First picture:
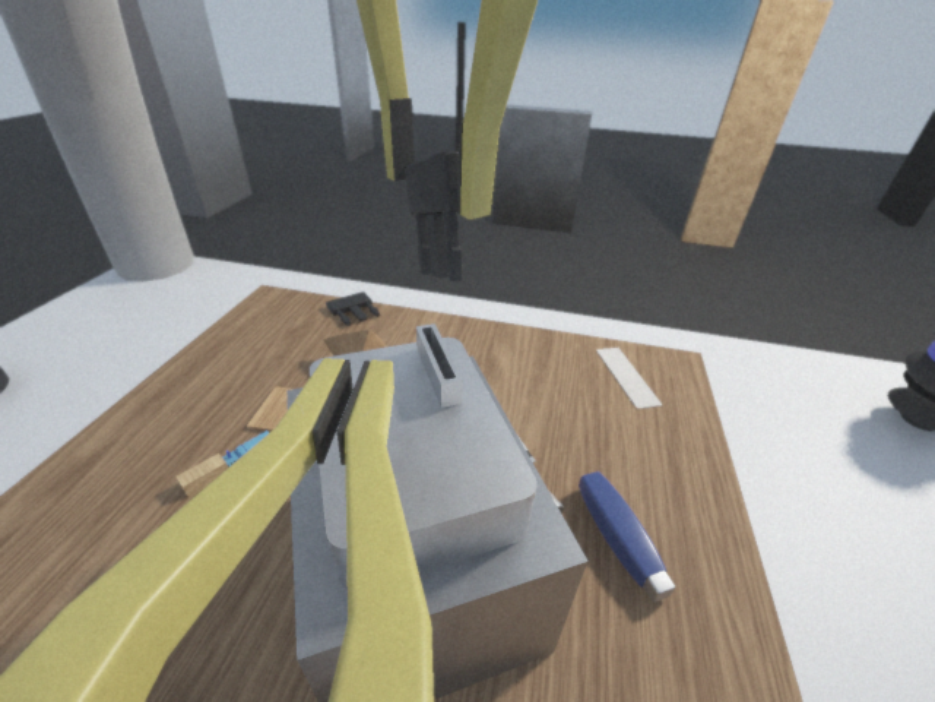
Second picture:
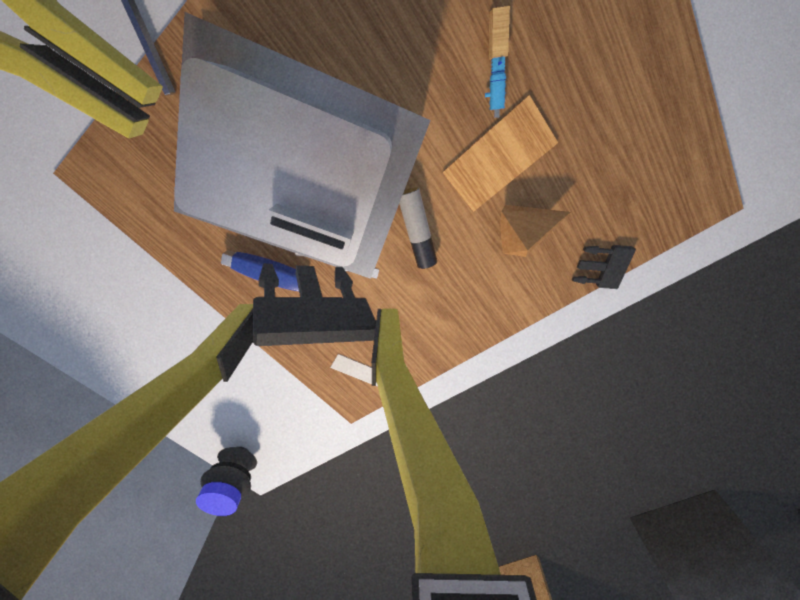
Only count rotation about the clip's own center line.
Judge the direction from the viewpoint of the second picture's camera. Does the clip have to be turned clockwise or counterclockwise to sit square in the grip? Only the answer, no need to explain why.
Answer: counterclockwise
